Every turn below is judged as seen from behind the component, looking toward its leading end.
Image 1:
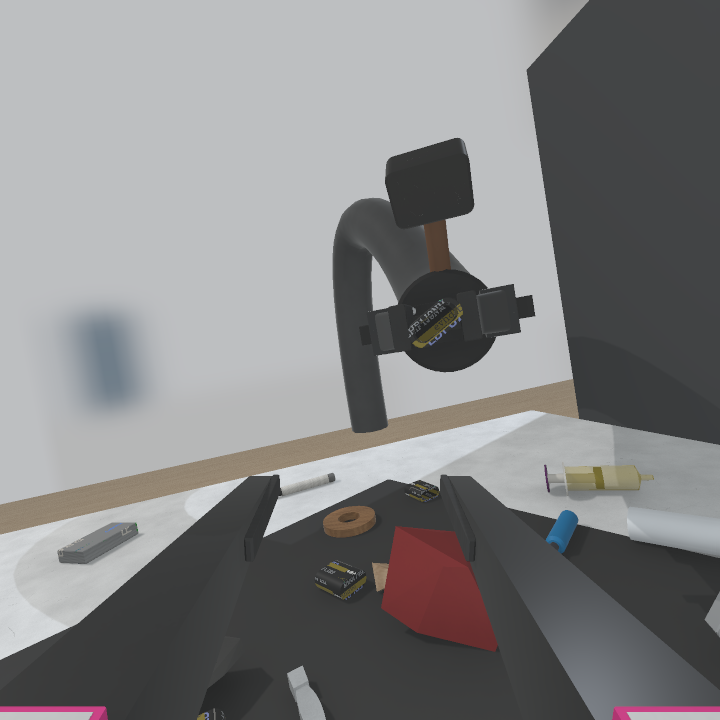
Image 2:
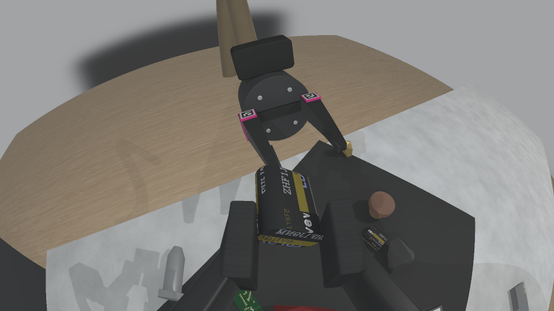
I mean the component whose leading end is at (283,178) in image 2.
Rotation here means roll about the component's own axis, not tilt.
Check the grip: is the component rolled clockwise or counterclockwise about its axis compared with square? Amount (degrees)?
30.6° clockwise
